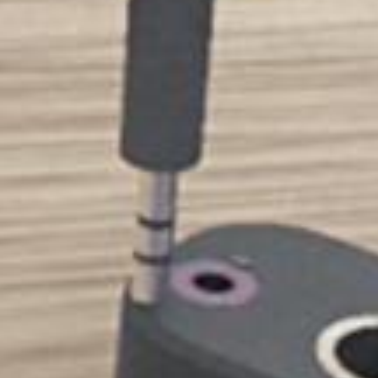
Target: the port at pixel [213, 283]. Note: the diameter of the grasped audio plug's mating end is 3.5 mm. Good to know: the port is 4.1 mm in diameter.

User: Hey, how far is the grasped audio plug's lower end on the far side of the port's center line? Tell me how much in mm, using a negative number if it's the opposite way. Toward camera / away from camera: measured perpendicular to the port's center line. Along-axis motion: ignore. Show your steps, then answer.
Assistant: Lower end at (150,298), port at (213,283)
Gap along the axis ≈ 0.2 mm
Pushed straight in, it lands at (150,300)
Its miss has a component of 24.3 px towards the camera
Scale that way ≈ 5.41 px/mm
Offset = 24.3 / 5.41 = 4.5 mm
So: -4.5
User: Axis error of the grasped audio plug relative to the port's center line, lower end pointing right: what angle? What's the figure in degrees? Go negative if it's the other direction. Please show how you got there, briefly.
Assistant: Lower end at (150,298)
20 mm back along its center line: (165,88)
If it were straight, that would be at (173,88)
The difference has a component of 8.4 px left
At about 11.96 px/mm, that's 8.4 / 11.96 = 0.7 mm
Its upper end leans asin(0.7 / 20) = 2° that way, so its lower end points right
So: 2
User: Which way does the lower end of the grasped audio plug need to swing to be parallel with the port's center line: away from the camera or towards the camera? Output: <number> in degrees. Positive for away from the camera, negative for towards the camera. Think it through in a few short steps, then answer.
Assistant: Lower end at (150,298)
20 mm back along its center line: (165,88)
If it were straight, that would be at (173,88)
The difference has a component of 0.9 px towards the camera
At about 4.93 px/mm, that's 0.9 / 4.93 = 0.2 mm
Its upper end leans asin(0.2 / 20) = 1° that way, so its lower end points away from the camera
So: -1
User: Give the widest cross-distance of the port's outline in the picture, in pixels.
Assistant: 45 px
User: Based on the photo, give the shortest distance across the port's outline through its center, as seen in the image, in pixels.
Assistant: 22 px
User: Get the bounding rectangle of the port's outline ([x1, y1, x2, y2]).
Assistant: [191, 272, 235, 294]
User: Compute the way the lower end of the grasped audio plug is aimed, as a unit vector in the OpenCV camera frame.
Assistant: [-0.06, 0.78, 0.63]
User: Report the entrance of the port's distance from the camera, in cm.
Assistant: 18.5 cm
